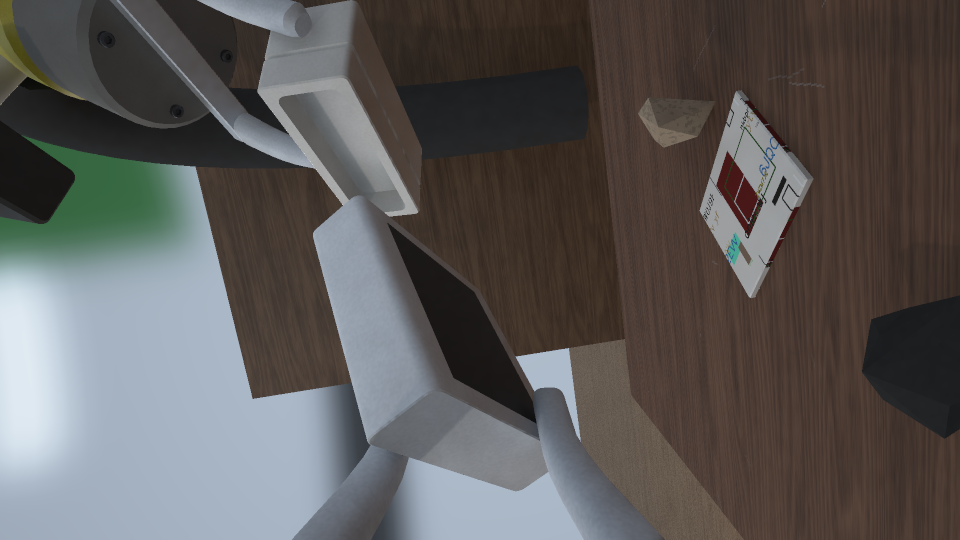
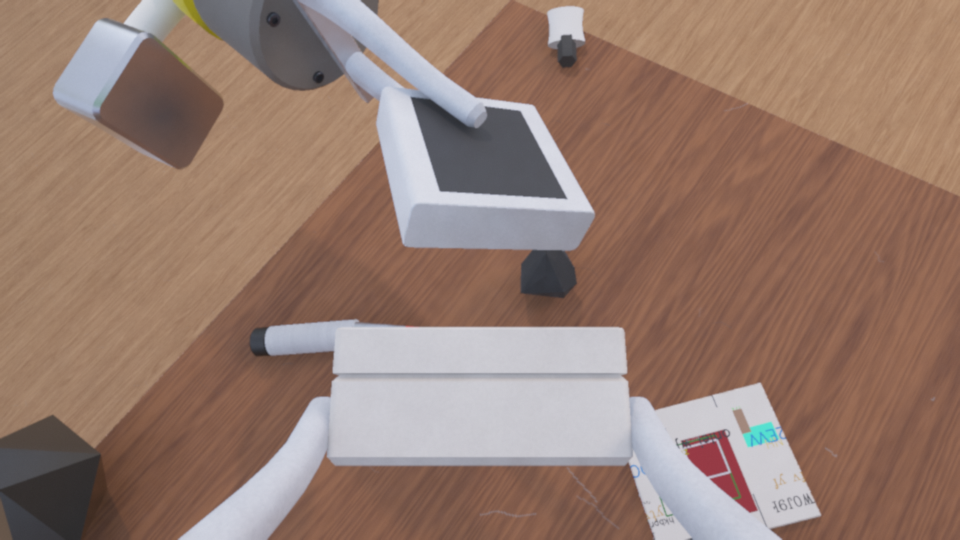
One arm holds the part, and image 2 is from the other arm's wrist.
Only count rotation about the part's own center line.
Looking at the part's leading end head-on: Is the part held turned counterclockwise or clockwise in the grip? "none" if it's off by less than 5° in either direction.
clockwise

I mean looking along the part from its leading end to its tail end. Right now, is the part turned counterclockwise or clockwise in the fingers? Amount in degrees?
clockwise, 34°

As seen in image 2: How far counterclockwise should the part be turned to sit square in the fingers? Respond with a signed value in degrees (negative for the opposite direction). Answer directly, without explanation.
34
